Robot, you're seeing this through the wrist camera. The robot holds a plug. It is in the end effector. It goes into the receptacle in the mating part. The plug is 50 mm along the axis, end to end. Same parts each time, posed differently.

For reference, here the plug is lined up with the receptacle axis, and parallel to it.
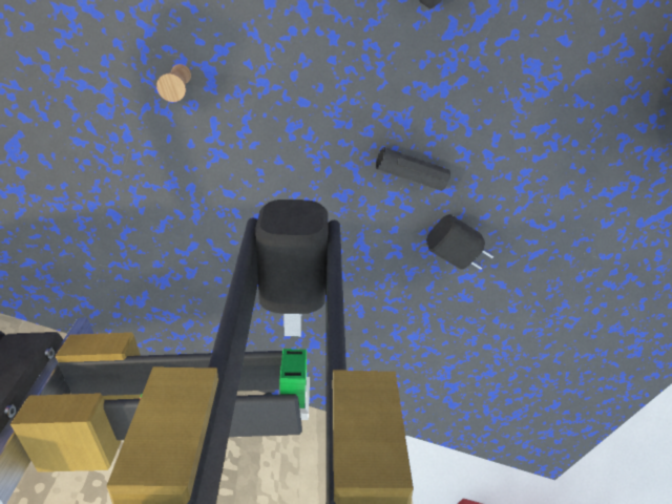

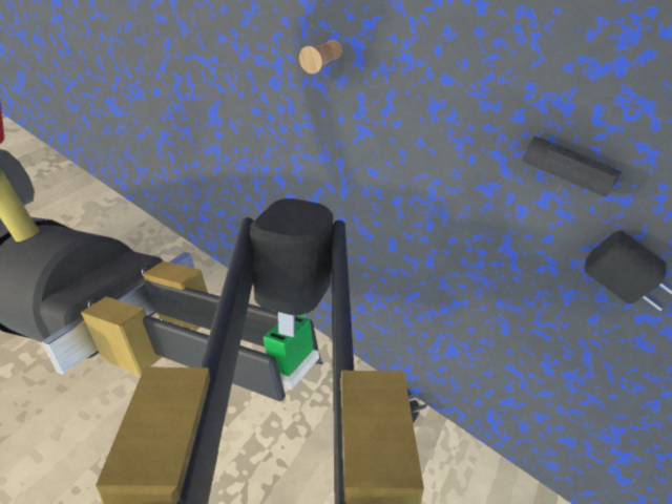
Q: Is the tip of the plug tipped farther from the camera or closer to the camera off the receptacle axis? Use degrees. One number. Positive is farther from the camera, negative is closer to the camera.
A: +2
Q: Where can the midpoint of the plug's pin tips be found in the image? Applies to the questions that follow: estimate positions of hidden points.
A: [293, 325]
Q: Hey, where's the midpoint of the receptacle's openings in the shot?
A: [286, 327]
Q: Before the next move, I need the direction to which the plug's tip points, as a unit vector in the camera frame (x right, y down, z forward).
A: [-0.04, 0.85, 0.53]
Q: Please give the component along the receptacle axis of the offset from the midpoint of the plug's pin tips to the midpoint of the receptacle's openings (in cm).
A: 0.36

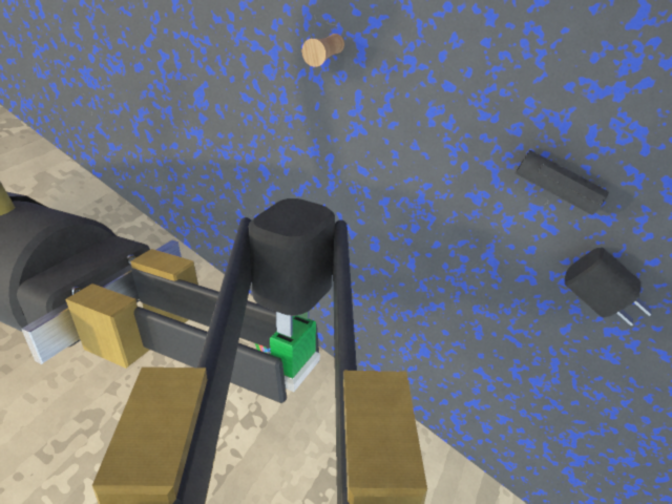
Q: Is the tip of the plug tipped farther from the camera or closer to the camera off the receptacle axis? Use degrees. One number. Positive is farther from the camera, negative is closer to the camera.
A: 0
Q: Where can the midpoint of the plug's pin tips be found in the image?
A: [293, 325]
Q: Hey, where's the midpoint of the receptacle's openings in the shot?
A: [293, 328]
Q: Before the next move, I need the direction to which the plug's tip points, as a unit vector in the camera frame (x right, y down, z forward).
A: [-0.04, 0.85, 0.53]
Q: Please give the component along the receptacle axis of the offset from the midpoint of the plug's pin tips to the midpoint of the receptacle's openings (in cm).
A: 0.20

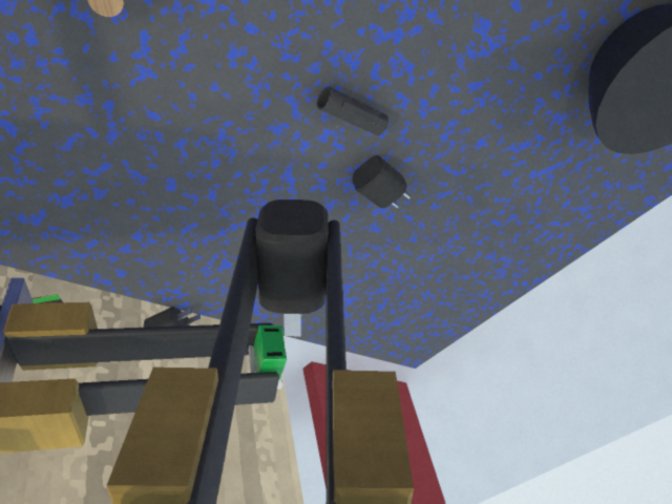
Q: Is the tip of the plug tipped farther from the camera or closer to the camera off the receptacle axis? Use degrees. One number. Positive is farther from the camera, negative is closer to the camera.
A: -11
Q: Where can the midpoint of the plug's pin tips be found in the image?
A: [293, 325]
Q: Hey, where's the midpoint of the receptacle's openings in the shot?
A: [273, 341]
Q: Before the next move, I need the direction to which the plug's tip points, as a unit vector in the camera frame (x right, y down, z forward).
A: [-0.04, 0.85, 0.53]
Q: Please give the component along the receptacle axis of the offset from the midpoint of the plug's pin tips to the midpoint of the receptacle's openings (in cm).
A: 2.45

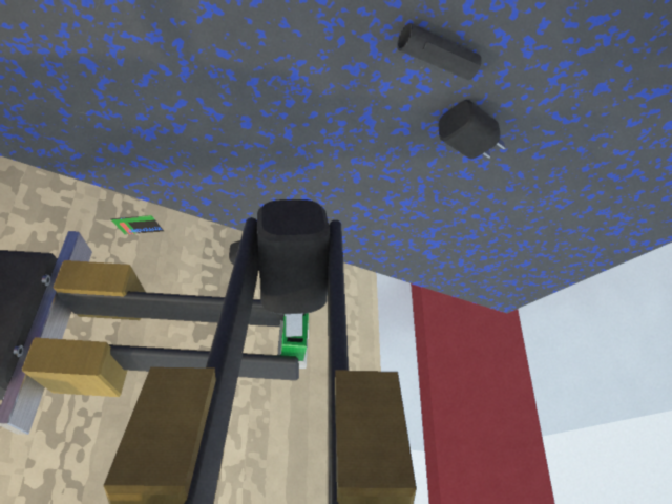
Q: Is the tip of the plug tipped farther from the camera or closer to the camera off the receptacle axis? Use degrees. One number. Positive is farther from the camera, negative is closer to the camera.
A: -26
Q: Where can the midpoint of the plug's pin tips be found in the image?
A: [293, 325]
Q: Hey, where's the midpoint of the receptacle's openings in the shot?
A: [296, 326]
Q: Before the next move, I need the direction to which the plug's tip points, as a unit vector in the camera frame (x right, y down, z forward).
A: [-0.04, 0.85, 0.53]
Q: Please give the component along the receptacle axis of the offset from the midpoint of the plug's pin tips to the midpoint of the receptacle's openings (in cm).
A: 1.47

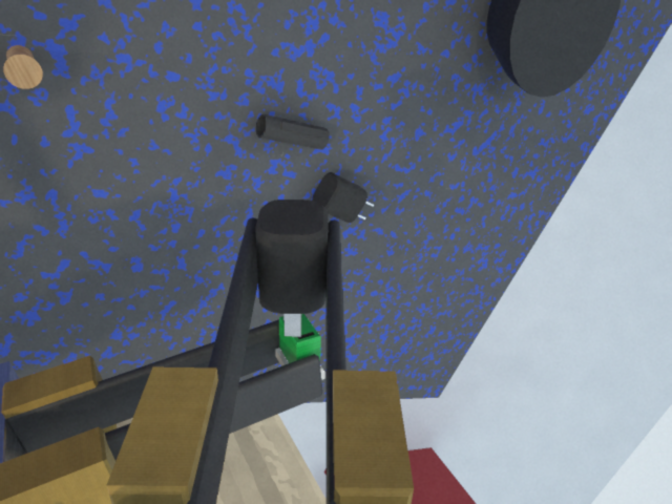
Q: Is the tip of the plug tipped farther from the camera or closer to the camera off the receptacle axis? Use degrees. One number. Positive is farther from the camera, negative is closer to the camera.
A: 0
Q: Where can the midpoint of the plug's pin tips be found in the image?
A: [293, 325]
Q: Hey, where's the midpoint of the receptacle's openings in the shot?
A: [299, 326]
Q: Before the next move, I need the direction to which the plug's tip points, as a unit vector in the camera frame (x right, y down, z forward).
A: [-0.04, 0.85, 0.52]
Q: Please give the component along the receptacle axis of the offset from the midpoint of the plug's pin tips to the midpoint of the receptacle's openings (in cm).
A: 0.13

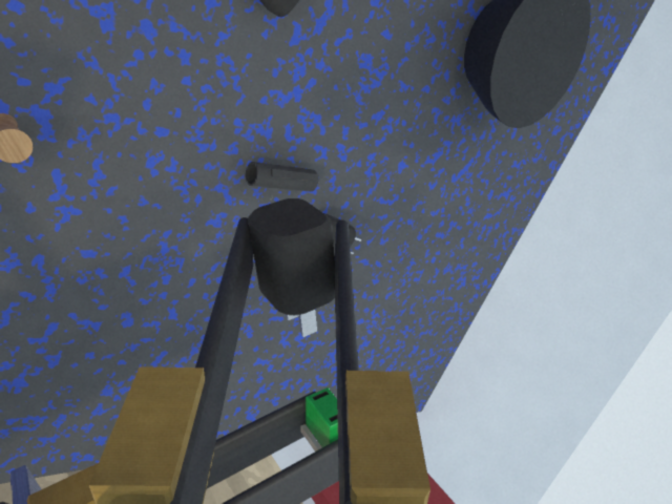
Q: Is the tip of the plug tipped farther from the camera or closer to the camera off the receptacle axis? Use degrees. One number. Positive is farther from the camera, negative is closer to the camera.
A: -1
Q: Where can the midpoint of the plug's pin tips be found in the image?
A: [301, 325]
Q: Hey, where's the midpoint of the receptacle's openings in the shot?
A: [328, 406]
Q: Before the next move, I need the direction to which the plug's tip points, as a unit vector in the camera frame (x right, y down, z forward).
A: [0.06, 0.85, 0.52]
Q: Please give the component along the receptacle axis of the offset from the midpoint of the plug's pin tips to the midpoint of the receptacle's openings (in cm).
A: 2.79

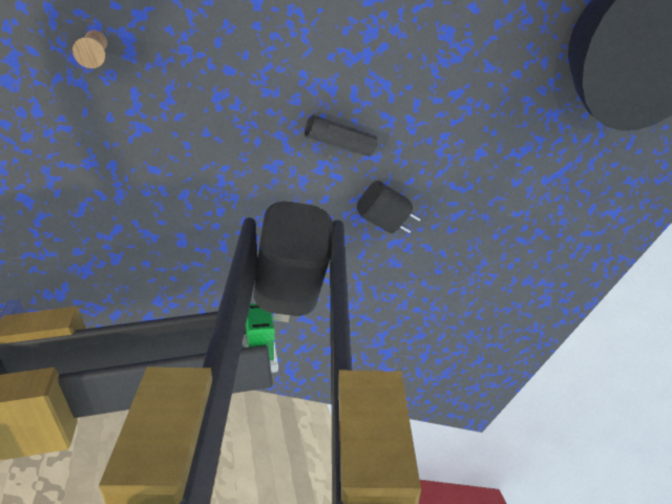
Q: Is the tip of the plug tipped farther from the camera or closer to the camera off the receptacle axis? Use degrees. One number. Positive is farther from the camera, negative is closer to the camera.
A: +20
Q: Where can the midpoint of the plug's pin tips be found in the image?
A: [282, 307]
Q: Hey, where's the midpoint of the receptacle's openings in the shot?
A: [259, 315]
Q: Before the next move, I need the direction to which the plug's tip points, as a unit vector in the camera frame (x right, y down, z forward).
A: [-0.19, 0.62, 0.76]
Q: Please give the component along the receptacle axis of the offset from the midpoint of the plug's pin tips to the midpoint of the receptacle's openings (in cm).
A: 0.36
